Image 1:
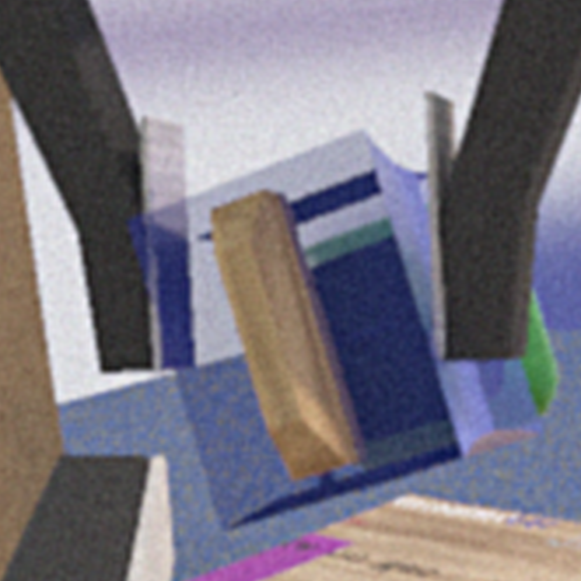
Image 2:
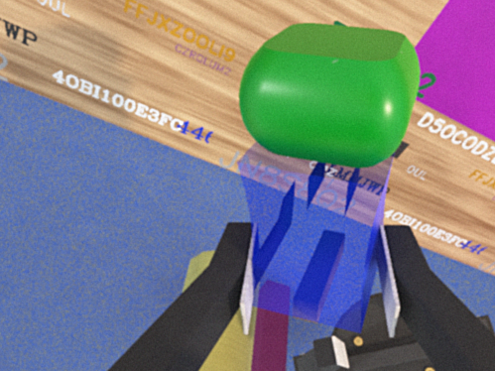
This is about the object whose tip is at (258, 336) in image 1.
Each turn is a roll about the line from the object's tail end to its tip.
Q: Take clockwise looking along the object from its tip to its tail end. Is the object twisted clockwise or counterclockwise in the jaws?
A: counterclockwise
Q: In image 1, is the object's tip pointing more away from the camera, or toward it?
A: toward
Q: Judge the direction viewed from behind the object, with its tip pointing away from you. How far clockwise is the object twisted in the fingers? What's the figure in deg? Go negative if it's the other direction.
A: 16
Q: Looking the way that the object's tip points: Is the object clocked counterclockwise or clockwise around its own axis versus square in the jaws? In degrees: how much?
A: 16° clockwise
